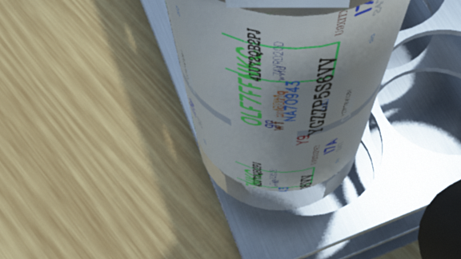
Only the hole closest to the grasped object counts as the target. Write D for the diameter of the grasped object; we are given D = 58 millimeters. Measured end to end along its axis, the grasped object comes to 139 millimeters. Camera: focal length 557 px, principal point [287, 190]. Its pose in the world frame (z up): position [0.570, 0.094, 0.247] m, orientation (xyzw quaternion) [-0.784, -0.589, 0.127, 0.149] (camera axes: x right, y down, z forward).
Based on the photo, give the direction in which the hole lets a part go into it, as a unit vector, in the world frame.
[0.00, 0.00, -1.00]
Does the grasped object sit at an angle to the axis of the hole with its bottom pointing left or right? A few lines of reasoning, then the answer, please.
Bottom at [278, 138]
50 mm back along its center line: [282, 56]
If it were straight, that would be at [271, 57]
The difference has a component of 11.1 px right
At about 3.48 px/mm, that's 11.1 / 3.48 = 3.2 mm
Its top leans asin(3.2 / 50) = 4° that way, so its bottom points left
Final answer: Left
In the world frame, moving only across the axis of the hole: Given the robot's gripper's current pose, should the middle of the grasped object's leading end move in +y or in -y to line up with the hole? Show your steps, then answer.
Move right ≈ 10.5 mm, along [0.25, 0.97, 0.00]
Move away from the camera ≈ 3.2 mm, along [-0.97, 0.25, 0.00]
y: 10.5 × 0.97 + 3.2 × 0.25 = 11.0 mm
Final answer: +y
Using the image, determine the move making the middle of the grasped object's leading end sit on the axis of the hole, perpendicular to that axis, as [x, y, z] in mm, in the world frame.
[-0.5, 11.0, 0.0]
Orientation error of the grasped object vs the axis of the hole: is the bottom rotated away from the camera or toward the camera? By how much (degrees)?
0°
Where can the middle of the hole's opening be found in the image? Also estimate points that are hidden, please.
[306, 143]
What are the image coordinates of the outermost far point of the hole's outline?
[303, 79]
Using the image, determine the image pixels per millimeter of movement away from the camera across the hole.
2.3
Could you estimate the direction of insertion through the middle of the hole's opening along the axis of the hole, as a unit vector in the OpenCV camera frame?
[0.02, 0.38, 0.92]
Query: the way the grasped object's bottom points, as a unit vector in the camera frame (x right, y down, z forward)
[-0.04, 0.39, 0.92]
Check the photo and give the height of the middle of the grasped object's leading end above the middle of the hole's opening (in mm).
10.9 mm
